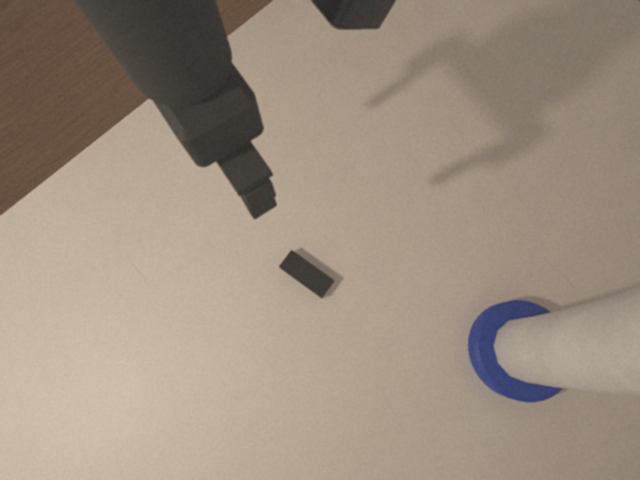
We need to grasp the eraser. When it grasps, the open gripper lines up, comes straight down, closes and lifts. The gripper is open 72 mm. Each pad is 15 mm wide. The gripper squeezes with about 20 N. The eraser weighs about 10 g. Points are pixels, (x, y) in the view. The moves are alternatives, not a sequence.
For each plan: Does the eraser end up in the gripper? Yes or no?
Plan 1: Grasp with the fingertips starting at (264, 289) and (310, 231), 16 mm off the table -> No
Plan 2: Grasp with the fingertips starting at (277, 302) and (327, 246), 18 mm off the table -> No
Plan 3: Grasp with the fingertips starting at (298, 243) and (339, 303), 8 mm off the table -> No
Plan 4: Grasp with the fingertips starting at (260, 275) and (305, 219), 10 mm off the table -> No
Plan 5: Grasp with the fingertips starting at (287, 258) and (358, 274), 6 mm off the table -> No
